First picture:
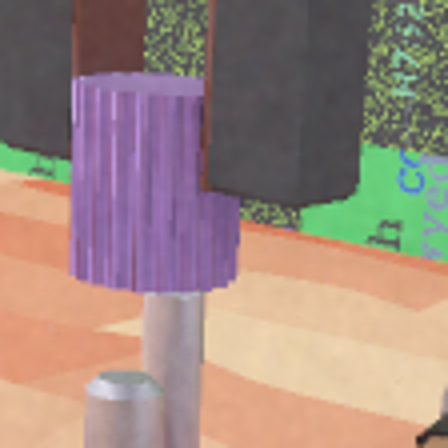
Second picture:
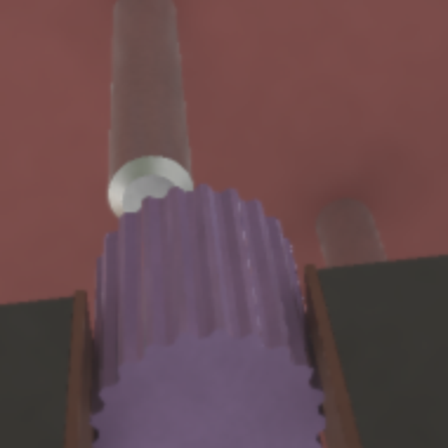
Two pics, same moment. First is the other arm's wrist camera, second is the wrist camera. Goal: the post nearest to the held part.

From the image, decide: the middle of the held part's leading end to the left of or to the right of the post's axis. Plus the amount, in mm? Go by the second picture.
Right, 3.5 mm
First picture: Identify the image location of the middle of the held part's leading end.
(153, 273)
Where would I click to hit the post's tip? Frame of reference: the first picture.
(125, 376)
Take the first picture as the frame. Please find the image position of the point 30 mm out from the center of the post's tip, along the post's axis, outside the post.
(133, 85)
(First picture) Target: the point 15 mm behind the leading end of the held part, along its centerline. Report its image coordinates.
(158, 123)
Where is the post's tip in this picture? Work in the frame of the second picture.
(151, 200)
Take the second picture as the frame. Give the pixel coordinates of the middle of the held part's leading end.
(195, 270)
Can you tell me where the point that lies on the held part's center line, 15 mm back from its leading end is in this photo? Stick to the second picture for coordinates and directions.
(206, 391)
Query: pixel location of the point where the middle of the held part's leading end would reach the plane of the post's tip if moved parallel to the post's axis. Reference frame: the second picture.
(188, 196)
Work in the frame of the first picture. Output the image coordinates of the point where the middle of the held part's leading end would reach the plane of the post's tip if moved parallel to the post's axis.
(149, 384)
